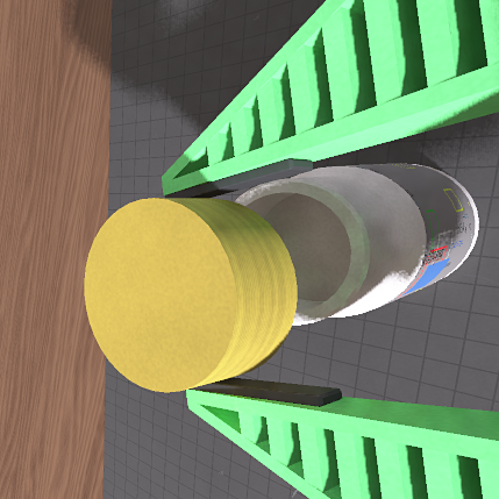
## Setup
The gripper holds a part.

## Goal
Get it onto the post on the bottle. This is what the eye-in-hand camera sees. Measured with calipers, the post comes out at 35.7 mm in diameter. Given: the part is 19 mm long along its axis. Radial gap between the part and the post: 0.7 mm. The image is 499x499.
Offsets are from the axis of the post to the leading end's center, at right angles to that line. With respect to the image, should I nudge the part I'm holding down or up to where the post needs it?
up

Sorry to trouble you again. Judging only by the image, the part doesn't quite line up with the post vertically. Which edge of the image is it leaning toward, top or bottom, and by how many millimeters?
Bottom, 3.8 mm

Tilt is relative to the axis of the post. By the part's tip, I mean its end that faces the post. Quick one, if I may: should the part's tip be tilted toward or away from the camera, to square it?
Away

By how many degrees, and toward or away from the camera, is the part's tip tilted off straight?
3 degrees, toward the camera.

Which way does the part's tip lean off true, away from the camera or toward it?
Toward

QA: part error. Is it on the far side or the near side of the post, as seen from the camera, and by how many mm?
Far side, 6.3 mm

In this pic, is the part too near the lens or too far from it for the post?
Too far

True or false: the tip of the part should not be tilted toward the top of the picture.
False

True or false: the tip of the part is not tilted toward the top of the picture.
True
